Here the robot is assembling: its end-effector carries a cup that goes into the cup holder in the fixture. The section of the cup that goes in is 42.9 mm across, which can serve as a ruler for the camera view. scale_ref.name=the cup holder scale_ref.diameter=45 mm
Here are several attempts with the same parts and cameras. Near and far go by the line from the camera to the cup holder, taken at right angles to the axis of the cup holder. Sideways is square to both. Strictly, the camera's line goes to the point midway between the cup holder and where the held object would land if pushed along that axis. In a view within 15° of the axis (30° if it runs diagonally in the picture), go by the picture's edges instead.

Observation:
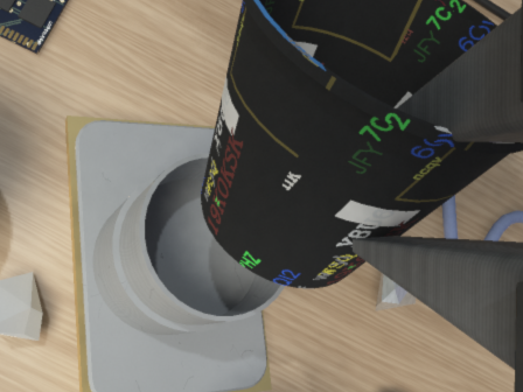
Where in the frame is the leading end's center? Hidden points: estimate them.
(282, 216)

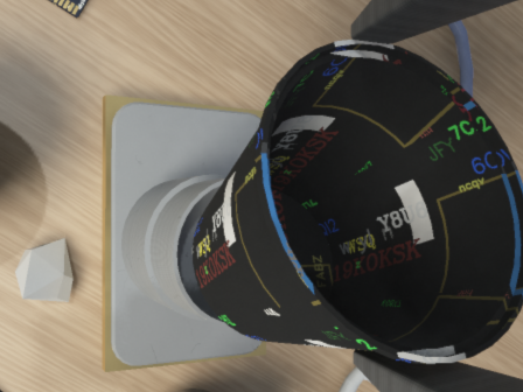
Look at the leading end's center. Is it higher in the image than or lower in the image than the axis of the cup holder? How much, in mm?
lower, 1 mm
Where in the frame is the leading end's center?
(267, 260)

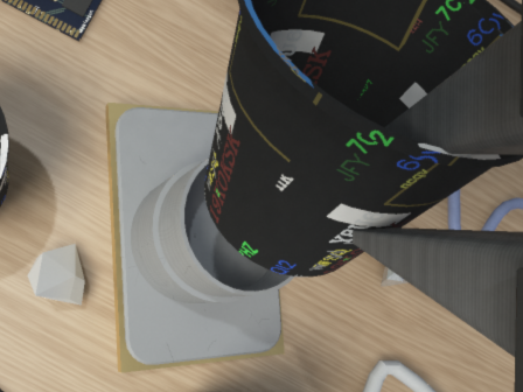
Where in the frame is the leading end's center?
(284, 203)

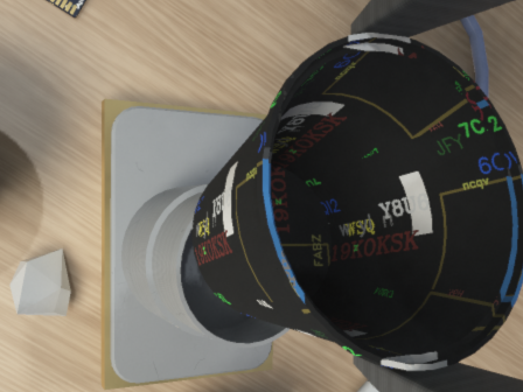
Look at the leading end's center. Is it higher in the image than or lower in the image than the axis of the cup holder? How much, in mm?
higher, 9 mm
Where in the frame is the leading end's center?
(266, 238)

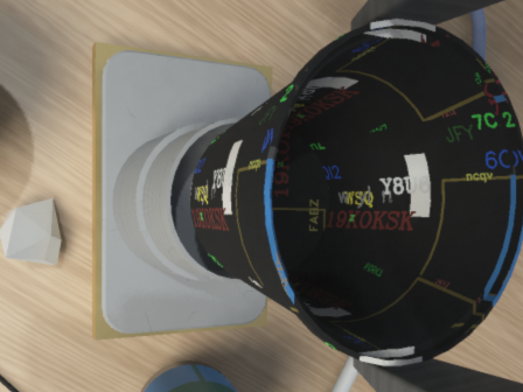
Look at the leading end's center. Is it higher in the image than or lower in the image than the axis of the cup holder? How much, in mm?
0 mm
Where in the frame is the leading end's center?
(264, 201)

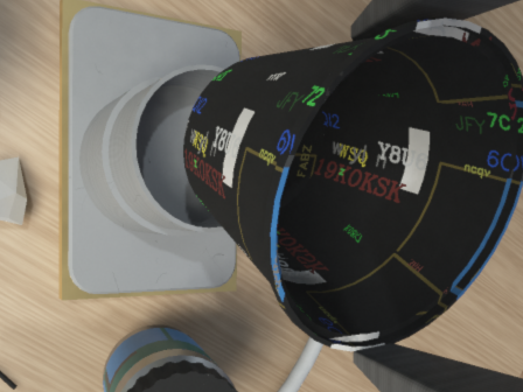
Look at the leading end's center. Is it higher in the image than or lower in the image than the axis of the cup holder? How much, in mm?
lower, 1 mm
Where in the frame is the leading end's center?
(258, 143)

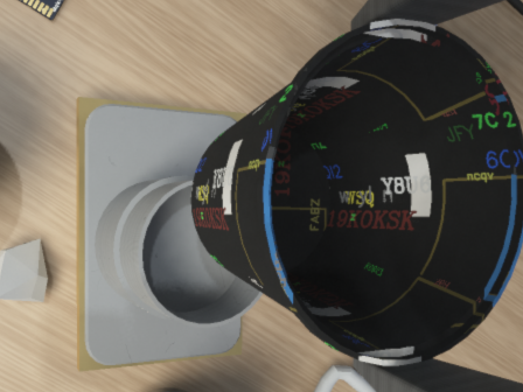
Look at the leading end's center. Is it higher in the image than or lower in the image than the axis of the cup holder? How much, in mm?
higher, 16 mm
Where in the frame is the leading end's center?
(265, 200)

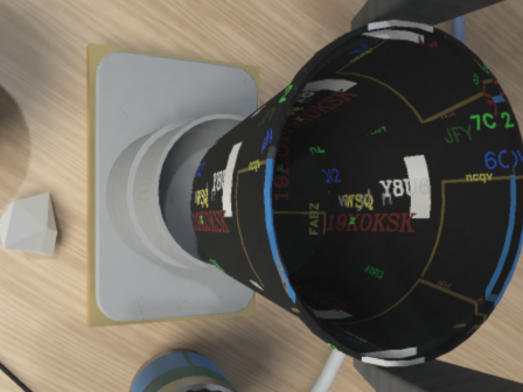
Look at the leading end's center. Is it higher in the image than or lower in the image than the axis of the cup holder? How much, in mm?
lower, 4 mm
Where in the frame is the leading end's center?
(264, 204)
